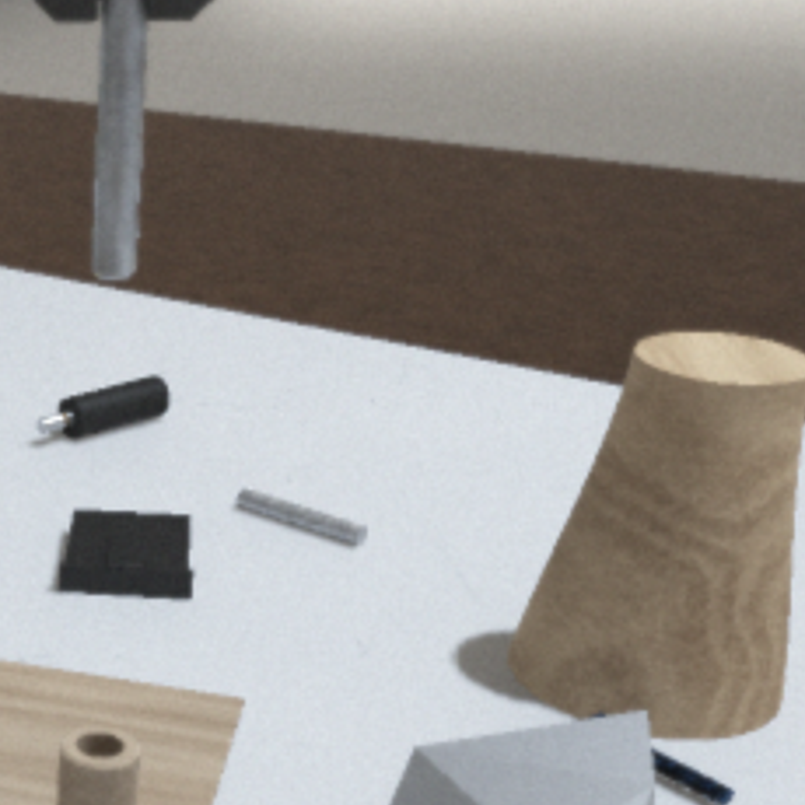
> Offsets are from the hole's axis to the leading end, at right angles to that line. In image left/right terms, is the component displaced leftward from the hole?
Yes
